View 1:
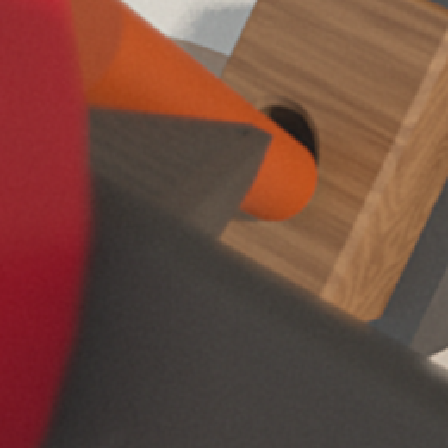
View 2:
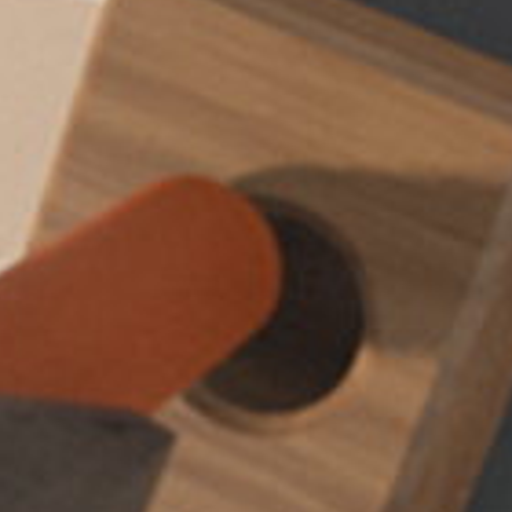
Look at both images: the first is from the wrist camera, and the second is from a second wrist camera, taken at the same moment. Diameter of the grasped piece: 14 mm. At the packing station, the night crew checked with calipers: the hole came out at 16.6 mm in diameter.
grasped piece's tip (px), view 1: [277, 180]
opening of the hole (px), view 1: [268, 151]
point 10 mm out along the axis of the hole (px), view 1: [237, 146]
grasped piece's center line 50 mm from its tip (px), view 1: [99, 64]
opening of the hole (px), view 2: [260, 318]
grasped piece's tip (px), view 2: [198, 260]
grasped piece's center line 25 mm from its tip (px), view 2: [25, 381]
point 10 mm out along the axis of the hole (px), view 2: [210, 337]
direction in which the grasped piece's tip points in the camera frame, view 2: [0.31, -0.36, 0.88]
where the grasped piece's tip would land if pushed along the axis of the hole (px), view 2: [213, 256]
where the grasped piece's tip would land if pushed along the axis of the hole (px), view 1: [285, 181]

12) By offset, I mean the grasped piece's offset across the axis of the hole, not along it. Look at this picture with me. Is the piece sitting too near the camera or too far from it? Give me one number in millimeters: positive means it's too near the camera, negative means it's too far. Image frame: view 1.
+4.2 mm

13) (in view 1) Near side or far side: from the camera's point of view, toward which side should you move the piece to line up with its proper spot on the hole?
Far side

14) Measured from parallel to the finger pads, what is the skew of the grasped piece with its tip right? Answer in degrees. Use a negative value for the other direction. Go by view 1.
6

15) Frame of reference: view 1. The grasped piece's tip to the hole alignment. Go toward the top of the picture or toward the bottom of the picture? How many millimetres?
up, 4.6 mm

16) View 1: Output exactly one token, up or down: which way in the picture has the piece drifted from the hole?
down

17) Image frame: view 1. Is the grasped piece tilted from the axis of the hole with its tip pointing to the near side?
no

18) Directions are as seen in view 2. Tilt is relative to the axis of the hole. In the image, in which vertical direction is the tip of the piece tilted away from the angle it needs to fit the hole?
Up
